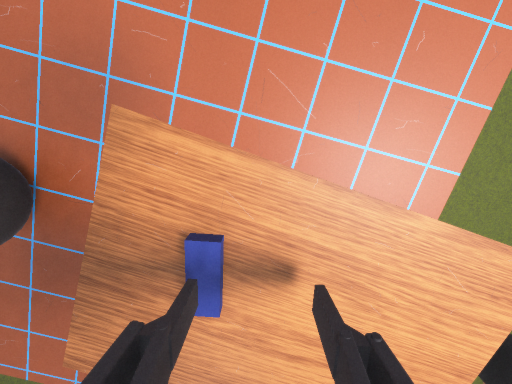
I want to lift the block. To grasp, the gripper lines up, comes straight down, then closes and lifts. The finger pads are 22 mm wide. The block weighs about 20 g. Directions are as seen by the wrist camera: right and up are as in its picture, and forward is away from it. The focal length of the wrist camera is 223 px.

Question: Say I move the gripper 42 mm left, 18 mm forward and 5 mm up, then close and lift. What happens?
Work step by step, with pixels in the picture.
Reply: Open fingertips: [150, 275] and [253, 280]
Their height above the table: 8 mm
Way in: clear.
The fingers overlap it by 5 mm from their tips.
Width at the pads: 25 mm
Once gripped, the pads press on it head-on.
Weight: about 20 g
Center of mass: [204, 275], 1 mm horizontally from the middle of where it's gripped
The pads can hold that.
Answer: It's held firmly, and lifts cleanly.

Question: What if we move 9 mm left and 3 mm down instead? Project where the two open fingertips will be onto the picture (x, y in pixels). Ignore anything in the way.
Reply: [184, 296] and [300, 302]

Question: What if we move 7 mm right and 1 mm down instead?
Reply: [207, 293] and [322, 298]

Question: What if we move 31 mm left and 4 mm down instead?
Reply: [153, 298] and [268, 303]
